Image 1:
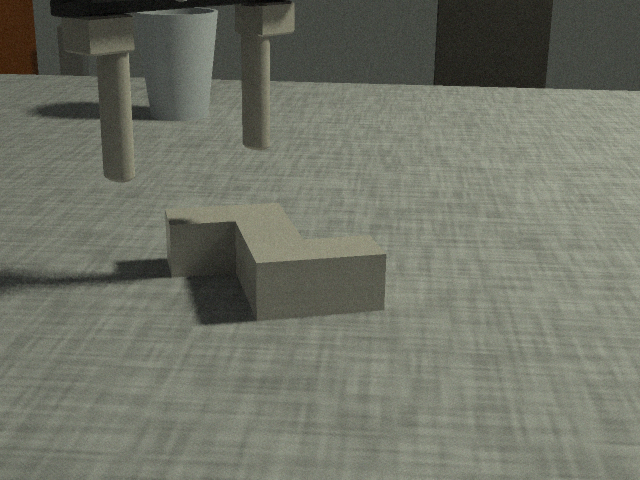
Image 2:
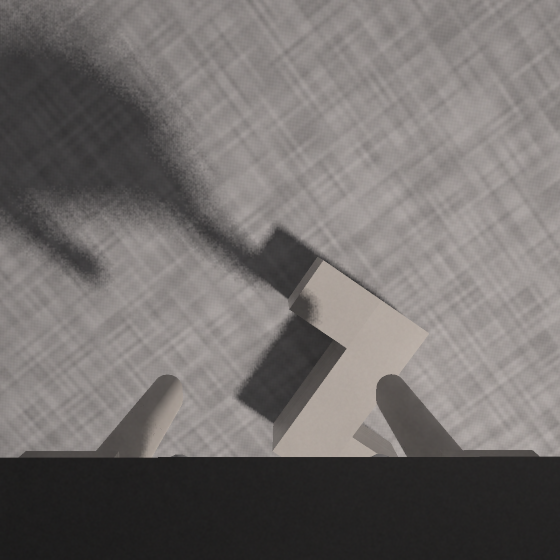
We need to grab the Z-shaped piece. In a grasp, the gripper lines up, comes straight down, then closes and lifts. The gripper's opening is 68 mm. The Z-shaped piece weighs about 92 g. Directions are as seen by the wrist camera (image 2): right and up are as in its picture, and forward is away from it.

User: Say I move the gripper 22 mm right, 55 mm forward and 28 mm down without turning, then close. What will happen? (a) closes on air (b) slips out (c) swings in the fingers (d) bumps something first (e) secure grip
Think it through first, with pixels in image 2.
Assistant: Open fingertips: [255, 416] and [392, 415]
Their height above the table: 10 mm
Way in: clear.
The fingers overlap it by 16 mm from their tips.
Width at the pads: 34 mm
Once gripped, the pads press on it about 30° from head-on.
Weight: about 92 g
Center of mass: [344, 382], 22 mm horizontally from the middle of where it's gripped
The pads can hold that.
Answer: e
